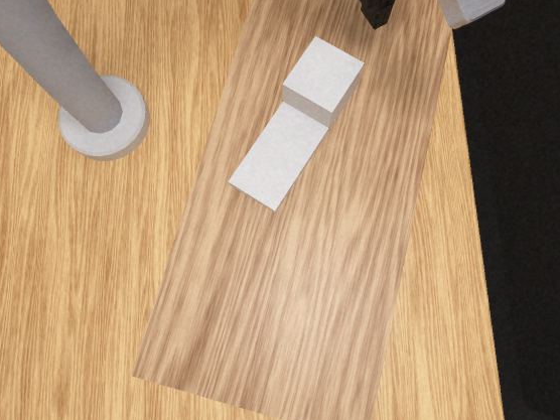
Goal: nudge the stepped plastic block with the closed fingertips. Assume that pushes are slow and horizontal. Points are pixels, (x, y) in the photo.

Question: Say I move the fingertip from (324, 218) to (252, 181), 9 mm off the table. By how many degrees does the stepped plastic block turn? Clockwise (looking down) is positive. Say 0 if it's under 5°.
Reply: 24
